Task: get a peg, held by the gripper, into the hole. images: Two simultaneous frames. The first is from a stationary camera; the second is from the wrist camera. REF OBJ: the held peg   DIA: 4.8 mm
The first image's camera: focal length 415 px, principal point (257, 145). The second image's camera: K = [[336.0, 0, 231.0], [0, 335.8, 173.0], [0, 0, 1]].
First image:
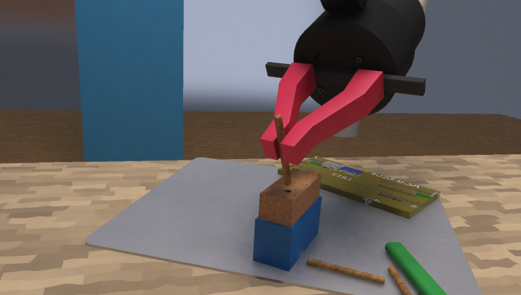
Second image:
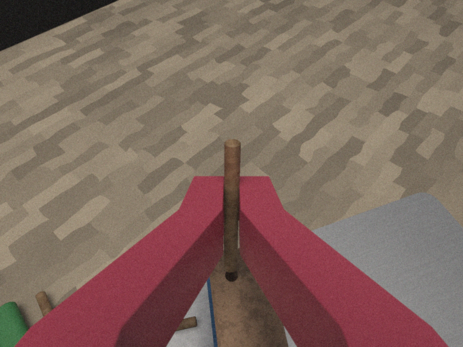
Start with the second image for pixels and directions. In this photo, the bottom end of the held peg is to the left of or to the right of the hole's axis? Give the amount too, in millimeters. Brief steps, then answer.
Tip at (230, 268), hole at (231, 275)
Gap along the axis ≈ 5.7 mm
Pushed straight in, it lands at (230, 273)
Its miss has a component of 1.0 px to the left
Scale that way ≈ 2.65 px/mm
Offset = 1.0 / 2.65 = 0.4 mm
Answer: 0.4 mm left
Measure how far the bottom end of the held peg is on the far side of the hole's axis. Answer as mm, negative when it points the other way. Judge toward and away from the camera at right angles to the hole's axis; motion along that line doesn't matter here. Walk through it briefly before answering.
The second image: tip at (230, 268), hole at (231, 275)
The first image: tip at (288, 183), hole at (287, 191)
Let g be the gap along the axis, d the offset away from the second image's camera, and s the offset to the right in the second image
s ≈ -0.4 mm
In the second image it looks 2.5 mm out along the axis: 0.35 g + 0.94 d = 2.5
In the first image it looks 5.0 mm out along the axis: 0.93 g - 0.32 d + 0.18 s = 5.0
Solving: g = 5.6 mm, d = 0.6 mm
Answer: 0.6
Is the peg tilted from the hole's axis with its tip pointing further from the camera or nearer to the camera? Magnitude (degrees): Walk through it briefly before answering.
If it were straight, the peg would be seen about 21° from end-on
It's seen about 42° from end-on
Its back end leans 42 - 21 = 21° further from the camera, so its tip points nearer to the camera
Answer: 21° nearer
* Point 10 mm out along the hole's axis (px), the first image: (288, 176)
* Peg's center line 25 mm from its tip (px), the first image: (283, 152)
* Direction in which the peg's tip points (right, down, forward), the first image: [0.16, 0.83, 0.53]
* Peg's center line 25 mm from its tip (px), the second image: (231, 214)
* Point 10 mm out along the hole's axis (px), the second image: (231, 264)
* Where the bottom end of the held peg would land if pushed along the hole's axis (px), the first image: (287, 191)
